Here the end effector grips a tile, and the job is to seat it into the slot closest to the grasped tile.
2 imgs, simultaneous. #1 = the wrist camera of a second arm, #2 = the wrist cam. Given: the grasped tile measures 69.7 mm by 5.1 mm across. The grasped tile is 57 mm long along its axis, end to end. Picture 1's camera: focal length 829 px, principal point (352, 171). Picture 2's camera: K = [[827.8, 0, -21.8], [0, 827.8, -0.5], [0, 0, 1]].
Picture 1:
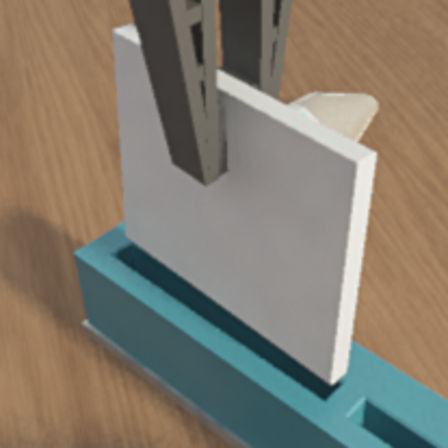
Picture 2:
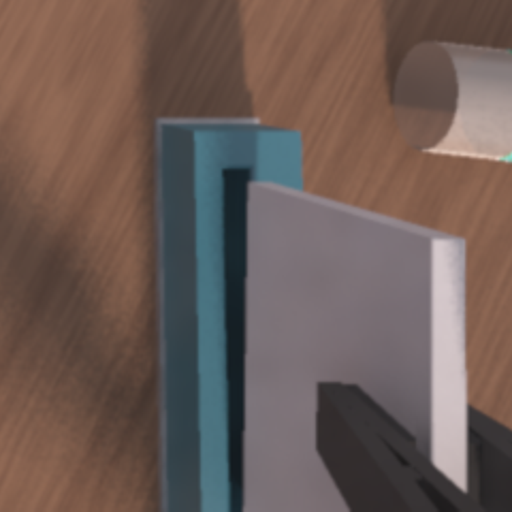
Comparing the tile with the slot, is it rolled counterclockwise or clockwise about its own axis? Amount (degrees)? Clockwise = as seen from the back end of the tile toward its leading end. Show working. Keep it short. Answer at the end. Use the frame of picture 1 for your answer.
Across its leading end, its midline runs from (219, 304) to (235, 294)
Matched to the slot, that would run from (219, 304) to (234, 294)
So it's rolled about 2° clockwise
=> clockwise, 2°

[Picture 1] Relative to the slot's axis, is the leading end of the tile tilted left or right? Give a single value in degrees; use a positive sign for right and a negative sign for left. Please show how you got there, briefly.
Leading end at (227, 299)
50 mm back along its center line: (231, 117)
If it were straight, that would be at (217, 124)
The difference has a component of 14.8 px right
At about 4.98 px/mm, that's 14.8 / 4.98 = 3.0 mm
Its back end leans asin(3.0 / 50) = 3° that way, so its leading end points left
=> -3

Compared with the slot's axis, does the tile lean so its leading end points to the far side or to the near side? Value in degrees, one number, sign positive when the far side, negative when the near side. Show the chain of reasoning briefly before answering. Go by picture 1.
If it were straight, the tile would be seen about 44° from end-on
It's seen about 47° from end-on
Its back end leans 47 - 44 = 3° to the far side, so its leading end points to the near side
=> -3
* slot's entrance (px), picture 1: (218, 313)
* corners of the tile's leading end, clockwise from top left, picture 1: (126, 236), (141, 228), (345, 372), (330, 385)
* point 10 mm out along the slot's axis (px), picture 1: (216, 284)
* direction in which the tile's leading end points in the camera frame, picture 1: [-0.10, 0.83, 0.55]
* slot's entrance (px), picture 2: (241, 338)
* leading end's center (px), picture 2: (257, 354)
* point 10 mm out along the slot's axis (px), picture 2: (259, 354)
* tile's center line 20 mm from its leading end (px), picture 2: (308, 392)
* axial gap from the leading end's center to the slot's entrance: 4.8 mm
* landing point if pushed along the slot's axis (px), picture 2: (248, 346)
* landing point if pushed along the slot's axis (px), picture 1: (228, 313)

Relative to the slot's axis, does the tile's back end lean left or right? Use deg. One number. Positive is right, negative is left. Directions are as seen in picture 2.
5

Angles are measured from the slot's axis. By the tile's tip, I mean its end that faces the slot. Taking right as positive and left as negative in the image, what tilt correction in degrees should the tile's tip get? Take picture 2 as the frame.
5°
